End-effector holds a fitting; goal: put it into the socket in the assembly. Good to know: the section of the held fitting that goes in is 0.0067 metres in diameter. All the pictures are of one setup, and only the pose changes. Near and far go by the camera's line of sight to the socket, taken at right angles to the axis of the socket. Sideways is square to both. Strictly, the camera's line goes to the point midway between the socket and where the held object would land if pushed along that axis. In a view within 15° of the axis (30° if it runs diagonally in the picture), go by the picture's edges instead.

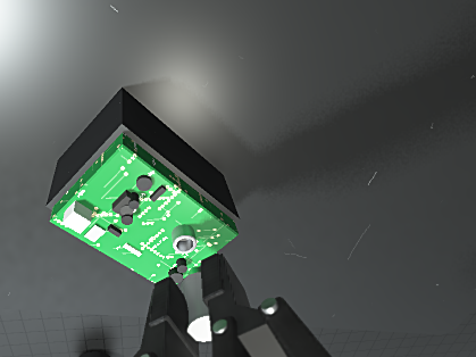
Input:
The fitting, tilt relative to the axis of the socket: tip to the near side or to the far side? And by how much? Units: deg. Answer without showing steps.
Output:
0°
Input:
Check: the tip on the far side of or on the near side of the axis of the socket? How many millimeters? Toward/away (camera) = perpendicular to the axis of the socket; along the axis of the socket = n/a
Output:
1 mm to the near side
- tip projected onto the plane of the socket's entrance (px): (190, 243)

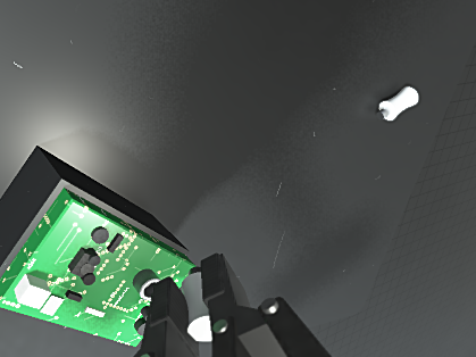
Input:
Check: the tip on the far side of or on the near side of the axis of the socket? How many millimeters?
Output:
0 mm
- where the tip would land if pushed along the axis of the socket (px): (185, 260)

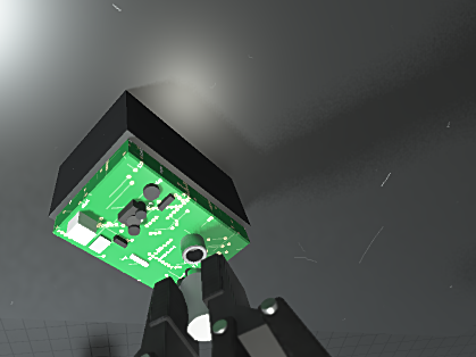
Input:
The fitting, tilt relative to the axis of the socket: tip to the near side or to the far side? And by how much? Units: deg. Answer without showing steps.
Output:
3° to the far side
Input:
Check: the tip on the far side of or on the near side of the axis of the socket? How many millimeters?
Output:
1 mm to the far side
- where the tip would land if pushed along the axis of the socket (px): (192, 258)
